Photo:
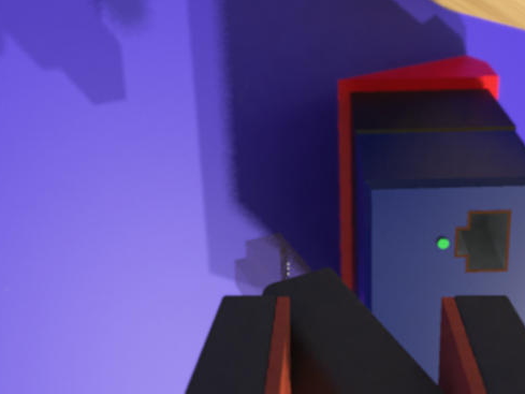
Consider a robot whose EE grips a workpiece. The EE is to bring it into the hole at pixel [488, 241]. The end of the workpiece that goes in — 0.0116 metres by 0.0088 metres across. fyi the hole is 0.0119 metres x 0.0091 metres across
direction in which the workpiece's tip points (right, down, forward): [-0.46, -0.28, 0.85]
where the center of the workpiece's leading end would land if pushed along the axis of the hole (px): [264, 252]

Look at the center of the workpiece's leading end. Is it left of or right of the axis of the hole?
left

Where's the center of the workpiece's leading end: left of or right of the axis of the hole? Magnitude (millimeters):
left, 41.9 mm

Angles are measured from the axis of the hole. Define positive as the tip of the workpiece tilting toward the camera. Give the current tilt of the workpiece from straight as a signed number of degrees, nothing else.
5

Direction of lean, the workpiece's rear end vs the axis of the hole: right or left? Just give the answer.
right

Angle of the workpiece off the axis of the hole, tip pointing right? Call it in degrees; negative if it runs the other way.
-26
